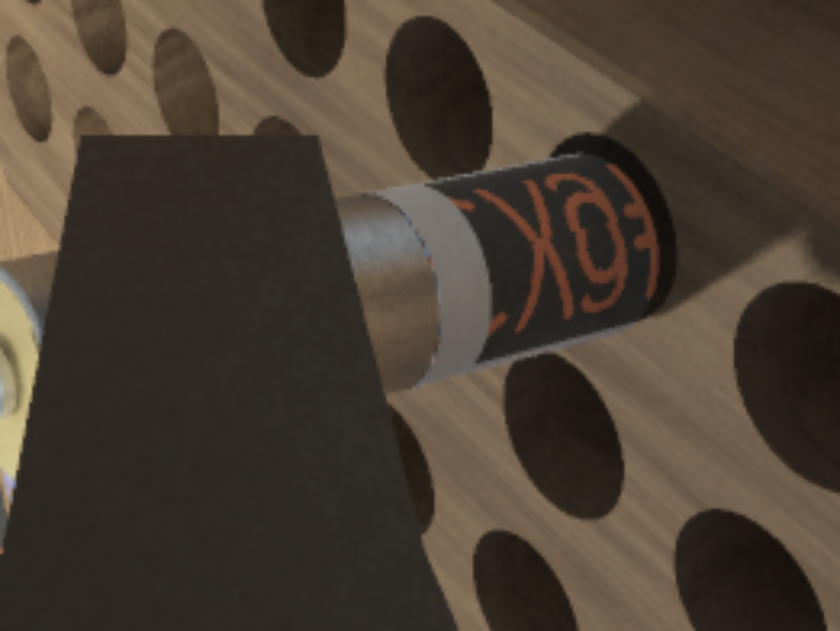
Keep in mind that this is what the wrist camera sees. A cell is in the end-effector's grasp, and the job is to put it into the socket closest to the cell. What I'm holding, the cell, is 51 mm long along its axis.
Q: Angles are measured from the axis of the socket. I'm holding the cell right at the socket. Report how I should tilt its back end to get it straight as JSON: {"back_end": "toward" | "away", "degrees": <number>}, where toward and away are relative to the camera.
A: {"back_end": "away", "degrees": 5.1}

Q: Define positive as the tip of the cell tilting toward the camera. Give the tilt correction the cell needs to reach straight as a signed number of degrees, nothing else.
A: 5.1

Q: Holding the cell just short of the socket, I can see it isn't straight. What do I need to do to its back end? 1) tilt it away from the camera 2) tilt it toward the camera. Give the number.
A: 1

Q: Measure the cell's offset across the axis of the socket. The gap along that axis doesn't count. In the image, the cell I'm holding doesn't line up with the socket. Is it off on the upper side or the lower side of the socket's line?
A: lower

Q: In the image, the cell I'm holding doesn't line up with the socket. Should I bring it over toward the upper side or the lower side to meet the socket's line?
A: upper

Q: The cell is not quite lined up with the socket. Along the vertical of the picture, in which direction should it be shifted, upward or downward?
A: Upward

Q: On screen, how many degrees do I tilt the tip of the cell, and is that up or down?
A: 5.3°, up

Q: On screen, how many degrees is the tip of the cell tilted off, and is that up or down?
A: 5.3°, down

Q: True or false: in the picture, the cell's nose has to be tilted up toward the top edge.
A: True
